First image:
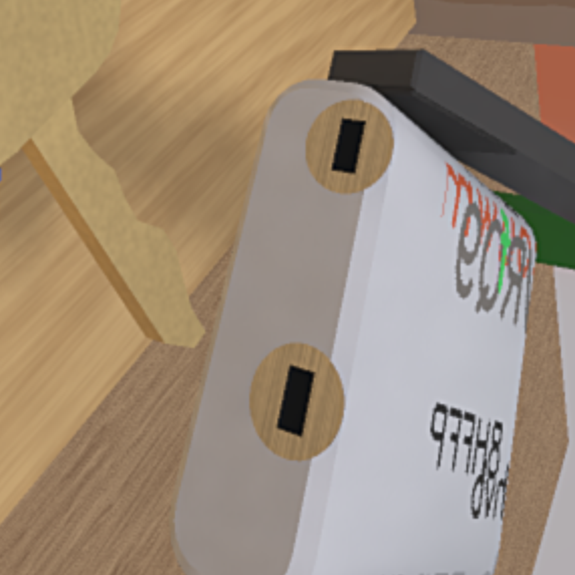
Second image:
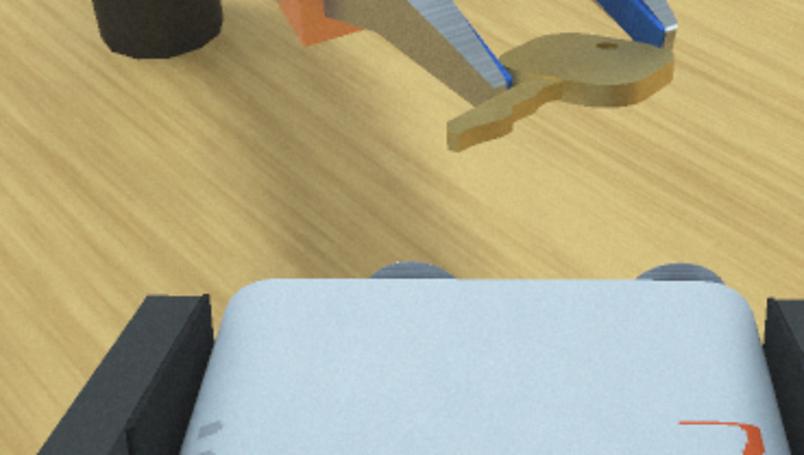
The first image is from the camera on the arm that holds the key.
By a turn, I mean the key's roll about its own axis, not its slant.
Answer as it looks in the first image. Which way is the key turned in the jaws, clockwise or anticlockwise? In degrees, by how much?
anticlockwise, 17.5 degrees
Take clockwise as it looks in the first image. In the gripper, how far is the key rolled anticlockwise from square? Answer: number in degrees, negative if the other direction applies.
17.5
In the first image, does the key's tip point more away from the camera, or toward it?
away
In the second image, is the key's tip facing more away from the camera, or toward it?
toward
